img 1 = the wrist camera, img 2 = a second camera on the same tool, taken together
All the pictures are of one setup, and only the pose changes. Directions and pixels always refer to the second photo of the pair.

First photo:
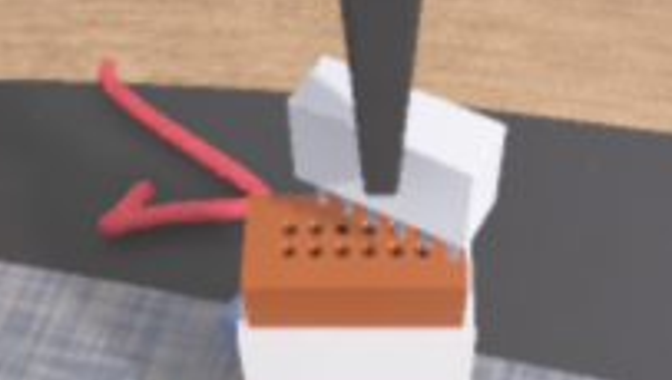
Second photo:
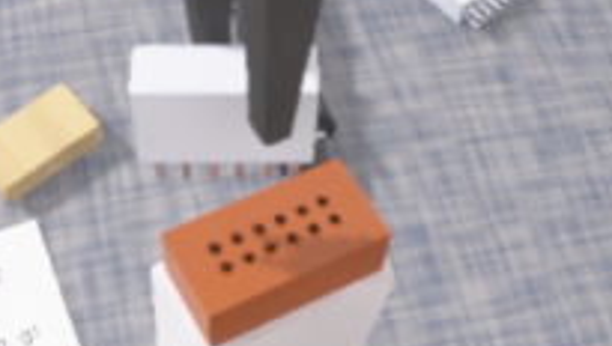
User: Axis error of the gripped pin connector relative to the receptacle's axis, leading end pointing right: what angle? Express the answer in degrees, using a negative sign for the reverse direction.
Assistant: 0
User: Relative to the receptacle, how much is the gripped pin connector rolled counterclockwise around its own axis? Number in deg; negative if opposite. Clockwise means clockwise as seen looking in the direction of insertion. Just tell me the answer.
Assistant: -28
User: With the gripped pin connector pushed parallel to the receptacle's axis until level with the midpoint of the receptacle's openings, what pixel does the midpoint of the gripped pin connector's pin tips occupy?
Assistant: (227, 217)

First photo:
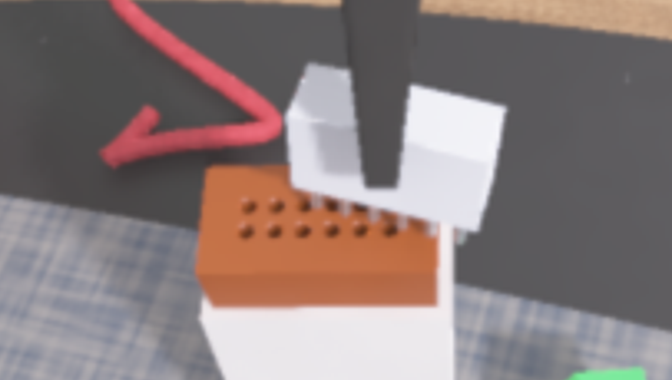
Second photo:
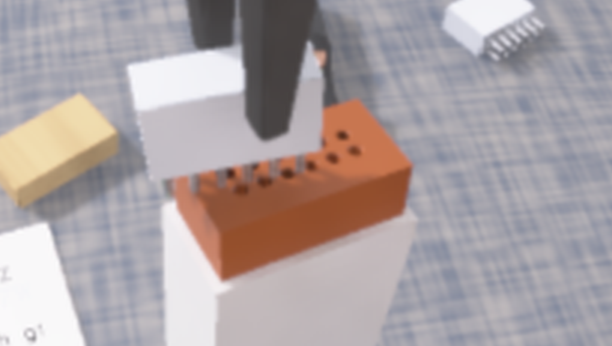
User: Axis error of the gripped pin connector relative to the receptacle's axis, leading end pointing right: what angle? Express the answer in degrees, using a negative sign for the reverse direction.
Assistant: 2
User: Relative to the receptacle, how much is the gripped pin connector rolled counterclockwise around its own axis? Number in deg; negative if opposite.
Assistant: -14
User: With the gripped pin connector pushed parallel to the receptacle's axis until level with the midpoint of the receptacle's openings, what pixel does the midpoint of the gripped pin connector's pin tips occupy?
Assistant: (232, 180)

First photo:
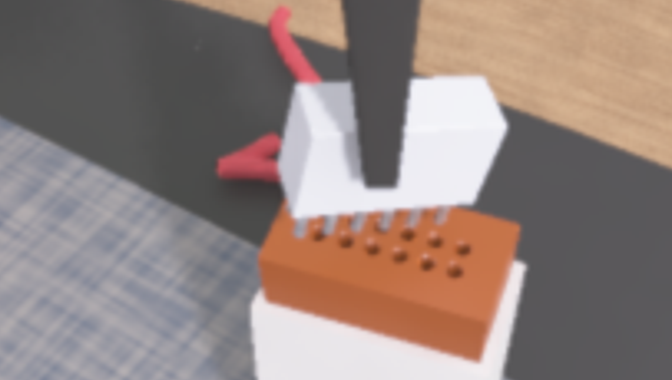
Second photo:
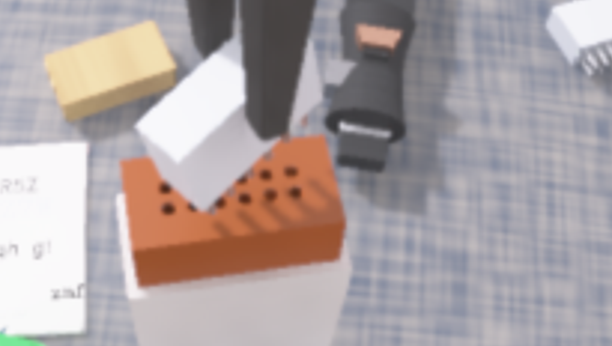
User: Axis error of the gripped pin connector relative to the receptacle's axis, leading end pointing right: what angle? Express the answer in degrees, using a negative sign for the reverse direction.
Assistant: 10
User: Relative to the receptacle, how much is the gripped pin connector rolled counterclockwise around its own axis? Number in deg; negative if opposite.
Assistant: 34
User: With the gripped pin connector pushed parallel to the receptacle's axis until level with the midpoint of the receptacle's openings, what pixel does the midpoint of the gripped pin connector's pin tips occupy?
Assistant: (249, 181)
